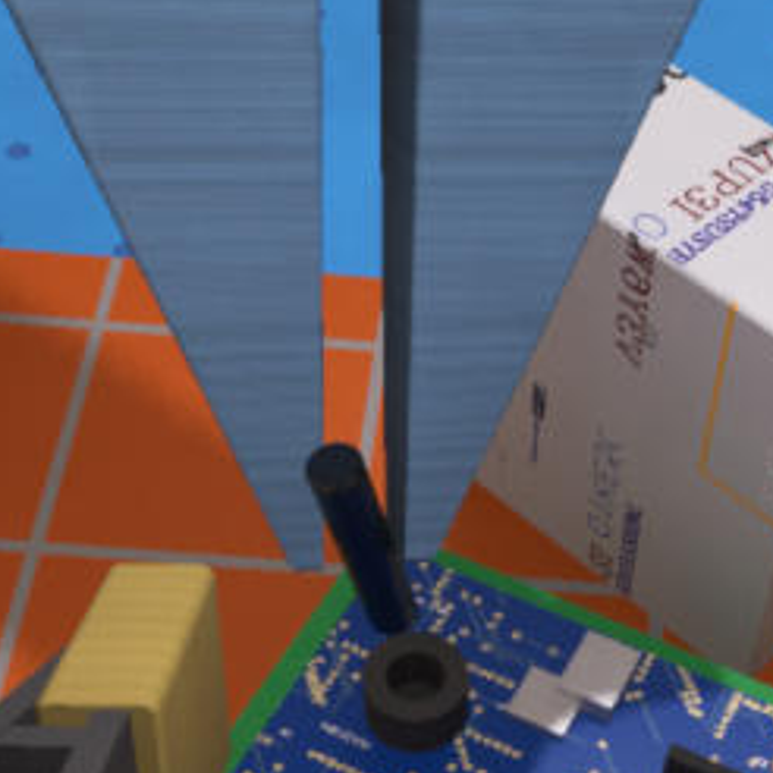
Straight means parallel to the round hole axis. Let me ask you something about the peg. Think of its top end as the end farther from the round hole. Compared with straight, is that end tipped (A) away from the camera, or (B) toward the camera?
B

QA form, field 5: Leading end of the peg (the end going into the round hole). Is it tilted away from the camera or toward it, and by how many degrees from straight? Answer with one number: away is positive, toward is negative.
7.2°

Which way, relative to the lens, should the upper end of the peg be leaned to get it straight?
Away from the lens

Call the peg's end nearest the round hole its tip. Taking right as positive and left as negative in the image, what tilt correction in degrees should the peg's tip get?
-9.3°

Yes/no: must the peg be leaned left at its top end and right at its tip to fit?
no

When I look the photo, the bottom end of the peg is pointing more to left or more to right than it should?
right

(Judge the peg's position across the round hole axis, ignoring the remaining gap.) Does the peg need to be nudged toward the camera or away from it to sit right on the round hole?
Away from it

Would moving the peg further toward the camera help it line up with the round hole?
No

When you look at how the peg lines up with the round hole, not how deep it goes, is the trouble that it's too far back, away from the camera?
No

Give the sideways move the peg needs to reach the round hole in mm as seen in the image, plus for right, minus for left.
+2.6 mm
